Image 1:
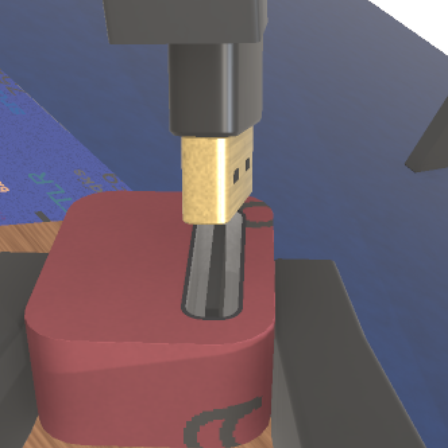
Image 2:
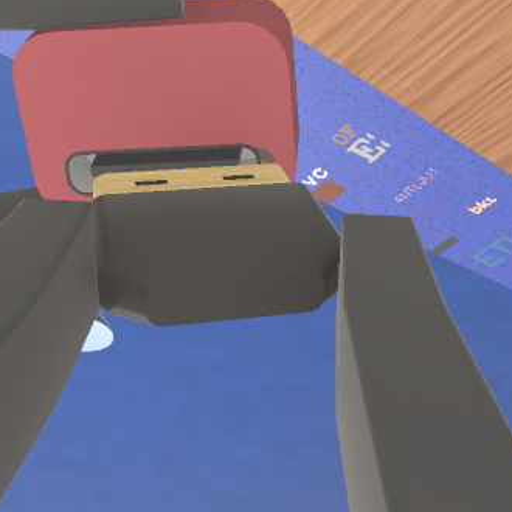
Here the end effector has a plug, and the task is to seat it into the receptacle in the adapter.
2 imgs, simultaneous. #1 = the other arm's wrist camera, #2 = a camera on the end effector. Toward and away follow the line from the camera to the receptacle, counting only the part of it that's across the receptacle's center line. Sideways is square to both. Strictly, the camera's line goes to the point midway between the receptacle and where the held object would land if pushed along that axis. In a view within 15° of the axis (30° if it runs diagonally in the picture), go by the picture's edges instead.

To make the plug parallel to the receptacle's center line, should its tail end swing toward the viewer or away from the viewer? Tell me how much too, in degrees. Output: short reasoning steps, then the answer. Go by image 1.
If it were straight, the plug would be seen about 64° from end-on
It's seen about 81° from end-on
Its tail end leans 81 - 64 = 17° away from the viewer, so its leading end points toward the viewer
Answer: toward, 17°
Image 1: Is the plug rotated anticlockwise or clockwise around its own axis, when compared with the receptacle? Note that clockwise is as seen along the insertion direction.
clockwise
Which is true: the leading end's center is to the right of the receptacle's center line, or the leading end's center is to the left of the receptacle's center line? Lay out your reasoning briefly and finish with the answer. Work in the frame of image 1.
Leading end at (220, 205), receptacle at (216, 257)
Gap along the axis ≈ 5.4 mm
Pushed straight in, it lands at (220, 240)
Its miss has a component of 4.3 px to the right
Scale that way ≈ 7.24 px/mm
Offset = 4.3 / 7.24 = 0.6 mm
Answer: right
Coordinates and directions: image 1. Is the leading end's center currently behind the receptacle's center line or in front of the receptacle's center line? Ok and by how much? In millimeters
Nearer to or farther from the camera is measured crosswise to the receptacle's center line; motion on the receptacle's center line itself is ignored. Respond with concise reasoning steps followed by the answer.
Image 1: leading end at (220, 205), receptacle at (216, 257)
Image 2: leading end at (190, 185), receptacle at (163, 170)
Let g be the gap along the axis, d the offset away from image 1's camera, and s the offset to the right in image 1
s ≈ 0.6 mm
In image 1 it looks 7.1 mm out along the axis: 0.87 g + 0.49 d = 7.1
In image 2 it looks 4.6 mm across the axis (right is positive): 0.88 d + 0.47 s = 4.6
Solving: g = 5.4 mm, d = 4.9 mm
Answer: behind, 4.9 mm
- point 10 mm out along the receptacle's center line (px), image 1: (216, 190)
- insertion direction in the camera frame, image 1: [-0.02, 0.84, 0.55]
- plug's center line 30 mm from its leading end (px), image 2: (227, 275)
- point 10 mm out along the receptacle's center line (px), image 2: (153, 197)
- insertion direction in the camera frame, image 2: [0.02, -0.49, 0.87]
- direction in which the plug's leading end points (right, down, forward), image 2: [-0.26, -0.44, 0.86]
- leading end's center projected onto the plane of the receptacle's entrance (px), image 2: (194, 171)
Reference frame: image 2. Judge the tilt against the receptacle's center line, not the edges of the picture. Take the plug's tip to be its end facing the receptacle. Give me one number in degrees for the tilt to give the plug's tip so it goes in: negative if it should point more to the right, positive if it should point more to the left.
-15°
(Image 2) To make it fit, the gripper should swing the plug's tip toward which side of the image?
Right
